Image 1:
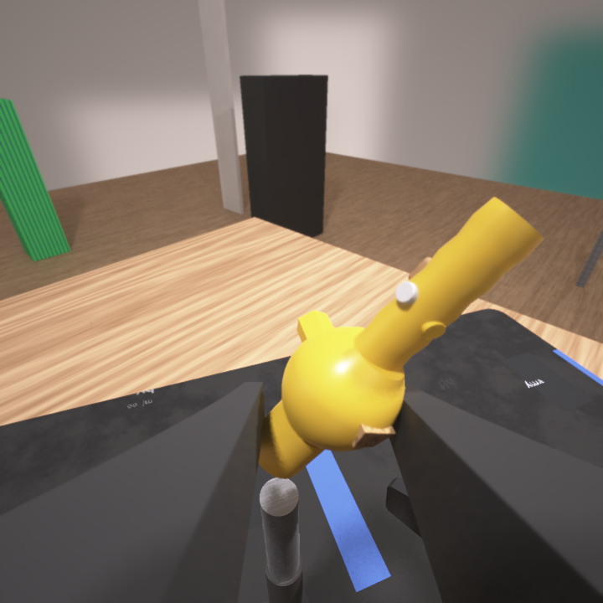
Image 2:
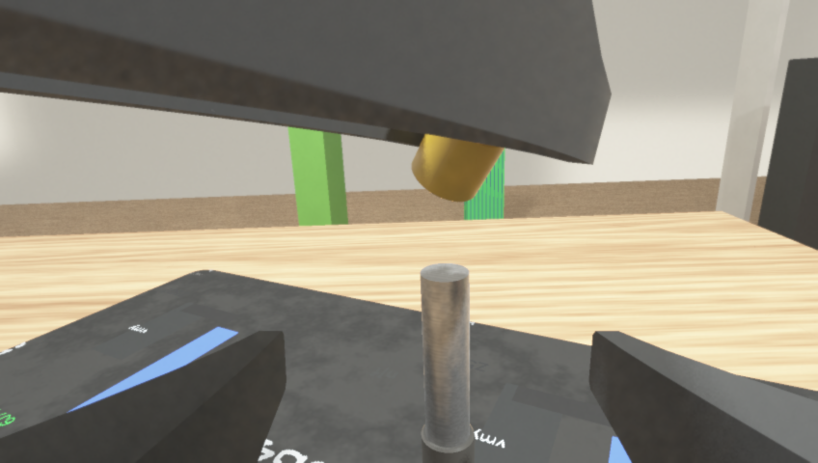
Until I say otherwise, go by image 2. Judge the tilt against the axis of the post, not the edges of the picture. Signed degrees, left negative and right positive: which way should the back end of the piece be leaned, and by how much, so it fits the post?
-25°

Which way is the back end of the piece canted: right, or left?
It's canted right.

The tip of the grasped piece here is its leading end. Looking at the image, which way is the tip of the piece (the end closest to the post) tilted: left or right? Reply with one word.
left

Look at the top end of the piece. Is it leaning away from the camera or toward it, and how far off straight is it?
Toward the camera, 25 degrees

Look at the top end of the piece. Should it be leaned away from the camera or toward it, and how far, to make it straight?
Away from the camera, 25 degrees

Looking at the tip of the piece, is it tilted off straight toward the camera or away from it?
Away
